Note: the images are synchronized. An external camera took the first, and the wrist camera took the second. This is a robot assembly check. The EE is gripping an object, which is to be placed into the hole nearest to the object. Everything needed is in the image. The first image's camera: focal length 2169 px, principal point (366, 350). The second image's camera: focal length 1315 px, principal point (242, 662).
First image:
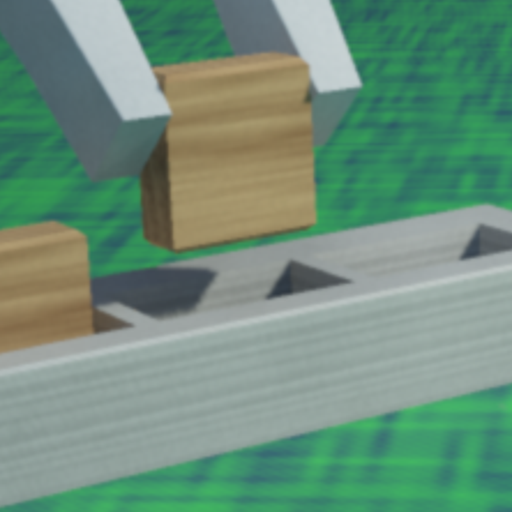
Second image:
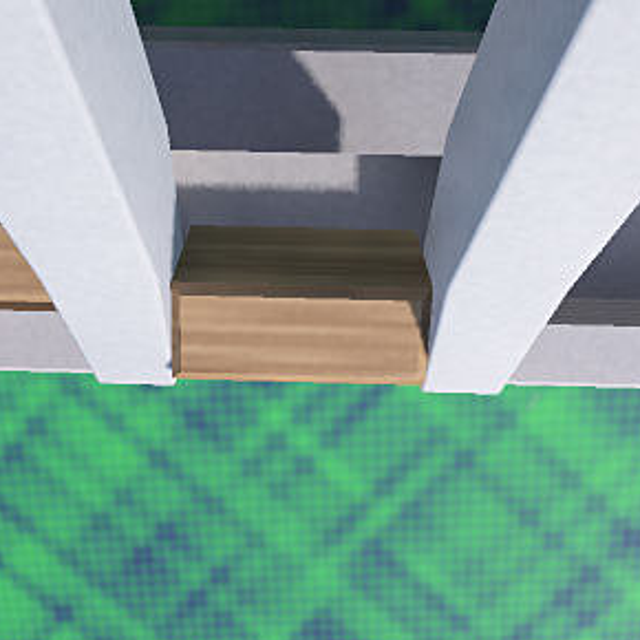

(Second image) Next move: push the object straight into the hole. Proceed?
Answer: Yes. It's lined up and straight, so push it straight in.
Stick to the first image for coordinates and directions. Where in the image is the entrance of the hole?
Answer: (228, 288)
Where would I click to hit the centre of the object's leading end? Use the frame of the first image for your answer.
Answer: (230, 237)
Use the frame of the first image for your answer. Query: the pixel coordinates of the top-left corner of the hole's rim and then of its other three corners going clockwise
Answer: (100, 295), (290, 259), (355, 281), (160, 321)
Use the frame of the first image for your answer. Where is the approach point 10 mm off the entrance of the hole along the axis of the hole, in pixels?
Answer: (224, 209)
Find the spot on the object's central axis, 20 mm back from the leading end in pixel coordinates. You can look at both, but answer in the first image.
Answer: (222, 74)
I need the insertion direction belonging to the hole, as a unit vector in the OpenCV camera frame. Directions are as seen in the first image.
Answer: [0.03, 0.96, 0.28]
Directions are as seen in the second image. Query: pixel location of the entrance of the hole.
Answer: (303, 238)
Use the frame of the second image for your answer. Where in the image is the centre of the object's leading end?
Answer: (301, 268)
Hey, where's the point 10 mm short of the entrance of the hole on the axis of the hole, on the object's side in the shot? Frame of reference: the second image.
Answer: (302, 264)
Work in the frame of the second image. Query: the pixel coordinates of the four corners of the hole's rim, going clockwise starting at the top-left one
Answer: (156, 149), (457, 156), (442, 321), (159, 314)
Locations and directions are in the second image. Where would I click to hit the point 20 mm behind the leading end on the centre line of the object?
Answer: (299, 332)
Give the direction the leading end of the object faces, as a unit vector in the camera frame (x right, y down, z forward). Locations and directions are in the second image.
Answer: [0.05, -0.50, 0.86]
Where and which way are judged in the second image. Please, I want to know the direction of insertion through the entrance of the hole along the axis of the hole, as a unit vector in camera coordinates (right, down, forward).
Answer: [0.05, -0.51, 0.86]
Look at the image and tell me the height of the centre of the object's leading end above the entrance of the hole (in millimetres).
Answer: 6.7 mm
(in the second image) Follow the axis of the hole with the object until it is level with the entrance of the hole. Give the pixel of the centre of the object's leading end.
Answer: (302, 251)
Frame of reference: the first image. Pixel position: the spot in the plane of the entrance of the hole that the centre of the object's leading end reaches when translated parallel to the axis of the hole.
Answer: (233, 290)
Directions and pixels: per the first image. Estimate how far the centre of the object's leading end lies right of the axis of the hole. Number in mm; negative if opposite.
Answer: 0.6
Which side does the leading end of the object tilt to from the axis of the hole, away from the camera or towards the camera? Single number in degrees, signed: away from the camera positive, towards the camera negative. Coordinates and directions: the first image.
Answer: -0.1
